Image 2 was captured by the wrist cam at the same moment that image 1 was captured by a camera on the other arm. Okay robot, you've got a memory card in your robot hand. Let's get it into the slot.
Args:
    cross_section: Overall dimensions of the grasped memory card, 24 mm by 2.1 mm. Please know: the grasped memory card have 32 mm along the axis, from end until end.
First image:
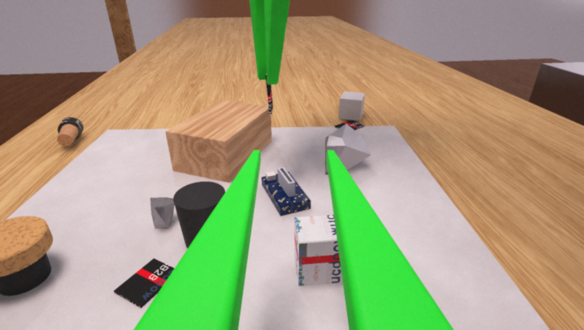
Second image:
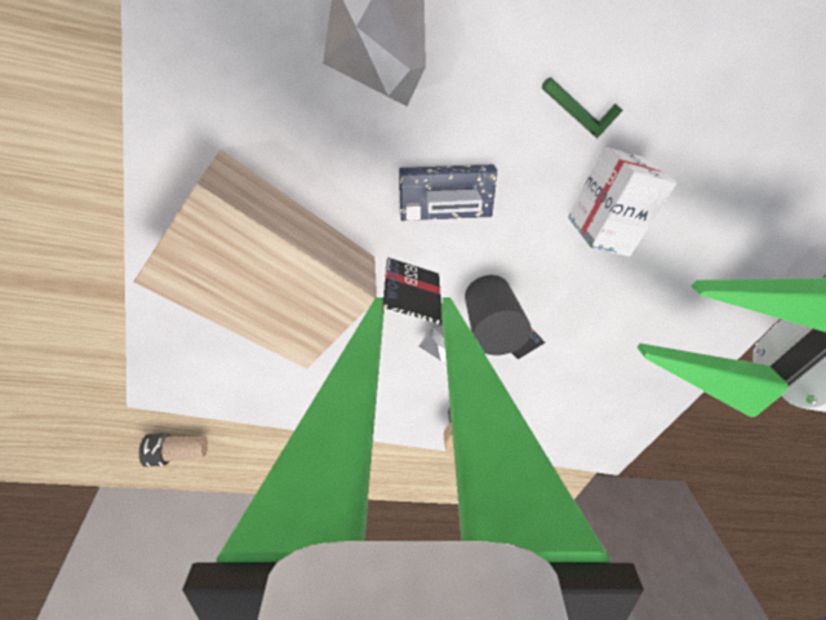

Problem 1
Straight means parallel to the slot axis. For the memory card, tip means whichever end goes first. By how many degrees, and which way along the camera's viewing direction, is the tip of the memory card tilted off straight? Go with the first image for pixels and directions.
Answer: 4° toward the camera
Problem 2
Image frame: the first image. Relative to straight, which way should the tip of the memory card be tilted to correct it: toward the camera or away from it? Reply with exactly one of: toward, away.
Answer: away
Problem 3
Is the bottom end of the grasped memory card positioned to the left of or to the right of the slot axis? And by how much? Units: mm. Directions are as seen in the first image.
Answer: Left, 11.4 mm
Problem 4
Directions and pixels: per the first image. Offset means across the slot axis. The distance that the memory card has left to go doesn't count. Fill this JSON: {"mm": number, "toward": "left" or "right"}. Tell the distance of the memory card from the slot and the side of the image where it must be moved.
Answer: {"mm": 11.4, "toward": "right"}
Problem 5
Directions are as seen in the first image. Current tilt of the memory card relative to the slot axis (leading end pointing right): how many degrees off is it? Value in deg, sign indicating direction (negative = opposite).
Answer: 4
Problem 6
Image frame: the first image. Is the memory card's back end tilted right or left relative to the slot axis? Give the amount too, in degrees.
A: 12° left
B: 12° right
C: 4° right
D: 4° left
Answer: D
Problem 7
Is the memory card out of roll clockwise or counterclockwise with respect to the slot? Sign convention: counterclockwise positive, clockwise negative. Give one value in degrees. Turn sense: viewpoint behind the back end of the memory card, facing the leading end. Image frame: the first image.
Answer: -21
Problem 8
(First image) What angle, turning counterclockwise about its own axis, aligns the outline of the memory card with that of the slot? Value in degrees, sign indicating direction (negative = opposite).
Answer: 21
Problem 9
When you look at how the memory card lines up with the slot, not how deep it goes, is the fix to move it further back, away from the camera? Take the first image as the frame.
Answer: No
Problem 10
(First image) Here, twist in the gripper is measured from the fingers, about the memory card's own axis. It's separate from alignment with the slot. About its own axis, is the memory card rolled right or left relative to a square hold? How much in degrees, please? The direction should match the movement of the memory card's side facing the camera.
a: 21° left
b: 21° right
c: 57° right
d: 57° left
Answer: a
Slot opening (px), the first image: (286, 174)
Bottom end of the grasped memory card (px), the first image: (271, 110)
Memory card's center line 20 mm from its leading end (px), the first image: (269, 87)
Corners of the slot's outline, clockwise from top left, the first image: (279, 168), (282, 167), (292, 181), (289, 181)
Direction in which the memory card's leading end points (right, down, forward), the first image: [0.07, 0.91, 0.40]
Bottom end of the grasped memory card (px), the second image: (413, 266)
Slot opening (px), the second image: (455, 206)
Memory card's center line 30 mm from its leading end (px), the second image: (413, 311)
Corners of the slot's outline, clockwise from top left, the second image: (431, 205), (478, 203), (478, 208), (431, 210)
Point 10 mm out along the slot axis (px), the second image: (458, 215)
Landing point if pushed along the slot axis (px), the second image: (404, 214)
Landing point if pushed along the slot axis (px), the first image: (273, 161)
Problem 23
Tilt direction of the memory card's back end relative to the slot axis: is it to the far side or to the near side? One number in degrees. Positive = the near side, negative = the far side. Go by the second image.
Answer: -1
